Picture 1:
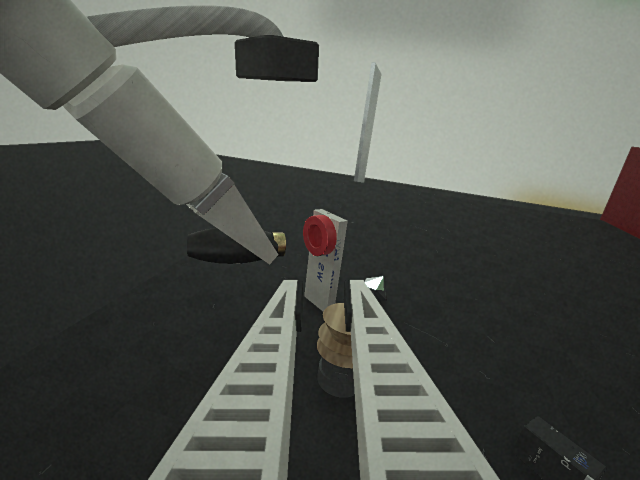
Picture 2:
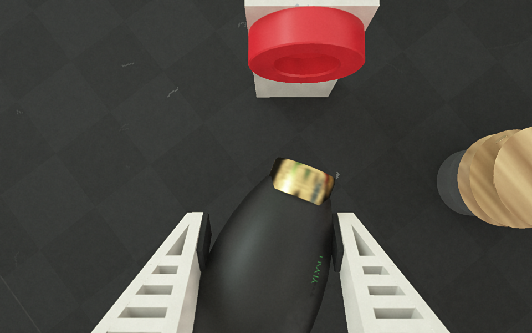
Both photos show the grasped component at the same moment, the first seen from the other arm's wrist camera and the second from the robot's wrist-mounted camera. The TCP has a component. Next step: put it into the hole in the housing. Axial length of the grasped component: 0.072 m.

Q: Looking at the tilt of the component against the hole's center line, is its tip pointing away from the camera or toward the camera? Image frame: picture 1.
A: Toward
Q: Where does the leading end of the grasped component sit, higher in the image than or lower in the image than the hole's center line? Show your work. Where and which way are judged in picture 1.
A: Tip at [283, 244], hole at [314, 236]
Gap along the axis ≈ 30.9 mm
Pushed straight in, it lands at [314, 239]
Its miss has a component of 3.1 px down in the image
Scale that way ≈ 1.17 px/mm
Offset = 3.1 / 1.17 = 2.6 mm
Final answer: Lower
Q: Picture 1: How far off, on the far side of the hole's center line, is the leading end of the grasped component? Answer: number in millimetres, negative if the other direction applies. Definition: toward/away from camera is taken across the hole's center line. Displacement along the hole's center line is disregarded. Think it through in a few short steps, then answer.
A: Picture 1: tip at [283, 244], hole at [314, 236]
Picture 2: tip at [305, 168], hole at [305, 66]
Let g be the gap along the axis, d the offset away from picture 1's camera, and s the offset downward in picture 1
s ≈ 2.6 mm
In picture 1 it looks 25.6 mm out along the axis: 0.81 g + 0.59 d = 25.6
In picture 2 it looks -0.2 mm across the axis (right is positive): -0.94 d + 0.34 s = -0.2
Solving: g = 30.8 mm, d = 1.2 mm
Final answer: +1.2
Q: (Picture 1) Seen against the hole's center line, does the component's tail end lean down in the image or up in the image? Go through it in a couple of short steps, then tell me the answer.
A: Tip at [283, 244]
50 mm back along its center line: [218, 245]
If it were straight, that would be at [223, 254]
The difference has a component of 10.3 px up in the image
At about 1.36 px/mm, that's 10.3 / 1.36 = 7.6 mm
Its tail end leans asin(7.6 / 50) = 9° that way, so its tip points down in the image
Final answer: Up
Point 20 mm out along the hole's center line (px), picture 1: [295, 239]
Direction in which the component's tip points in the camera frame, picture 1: [0.95, 0.00, 0.30]
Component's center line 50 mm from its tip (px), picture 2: [246, 326]
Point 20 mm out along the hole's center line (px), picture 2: [306, 131]
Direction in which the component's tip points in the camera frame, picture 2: [0.36, -0.93, 0.07]
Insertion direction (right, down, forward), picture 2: [0.00, -1.00, 0.09]
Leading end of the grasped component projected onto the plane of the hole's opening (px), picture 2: [305, 69]
